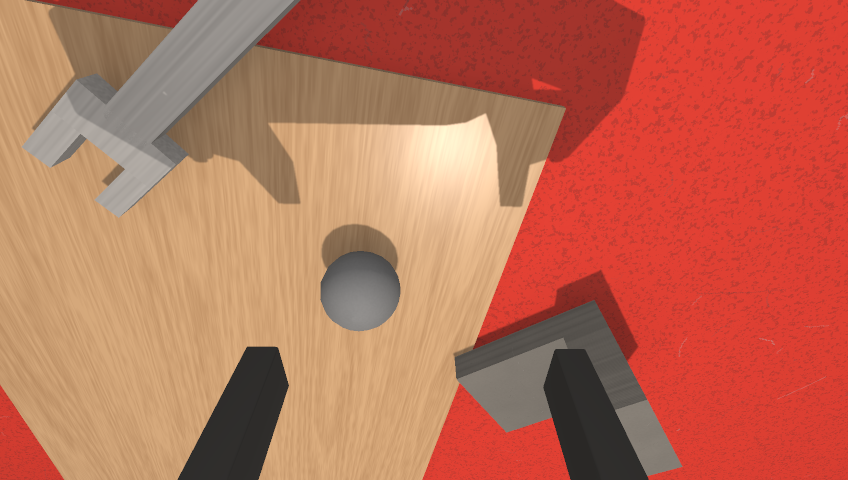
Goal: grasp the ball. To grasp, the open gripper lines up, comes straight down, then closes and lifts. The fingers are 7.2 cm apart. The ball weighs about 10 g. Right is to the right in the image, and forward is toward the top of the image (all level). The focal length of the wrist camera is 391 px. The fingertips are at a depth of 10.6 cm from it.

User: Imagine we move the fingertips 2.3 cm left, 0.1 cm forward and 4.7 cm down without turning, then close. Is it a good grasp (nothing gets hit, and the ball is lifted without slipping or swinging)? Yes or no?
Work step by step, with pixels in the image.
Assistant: Open fingertips: [258, 259] and [454, 261]
Their height above the table: 2.0 cm
Way in: clear.
The fingers overlap it by 0.8 cm from their tips.
They meet a corner or a slope.
That's too steep for friction to hold.
Answer: No
